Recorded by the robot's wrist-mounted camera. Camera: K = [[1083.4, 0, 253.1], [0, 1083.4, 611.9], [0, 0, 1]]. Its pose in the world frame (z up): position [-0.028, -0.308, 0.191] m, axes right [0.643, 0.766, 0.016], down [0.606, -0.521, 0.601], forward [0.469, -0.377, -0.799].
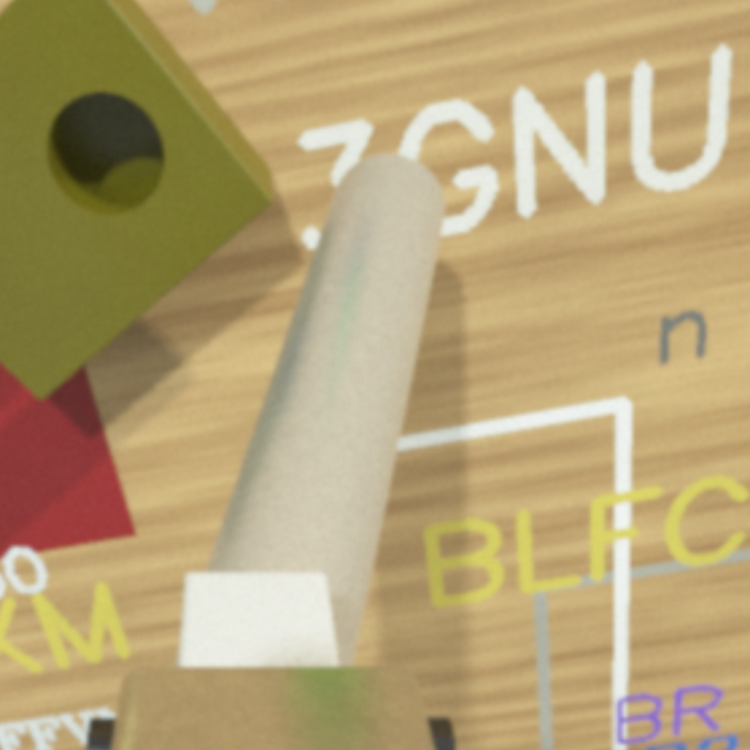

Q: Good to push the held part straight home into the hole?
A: No. Swing the held part's tail end 14 degrees to the right and 12 degrees toward the viewer, pivoting on its tip. Move the held part 42 mm to the left and 8 mm toward the viewer. Then slide it straight in.

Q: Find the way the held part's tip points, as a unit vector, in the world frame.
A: [-0.01, 0.31, -0.95]

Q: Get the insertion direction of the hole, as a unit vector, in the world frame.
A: [0.00, 0.00, -1.00]

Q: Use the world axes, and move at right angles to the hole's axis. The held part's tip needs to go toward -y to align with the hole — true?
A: Yes
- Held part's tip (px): (388, 208)
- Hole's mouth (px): (105, 155)
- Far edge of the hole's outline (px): (112, 215)
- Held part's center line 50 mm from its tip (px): (331, 417)
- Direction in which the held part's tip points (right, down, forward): [0.22, -0.74, 0.63]
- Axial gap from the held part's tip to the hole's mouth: 5 mm
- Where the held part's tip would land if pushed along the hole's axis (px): (384, 198)
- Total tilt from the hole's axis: 18 degrees
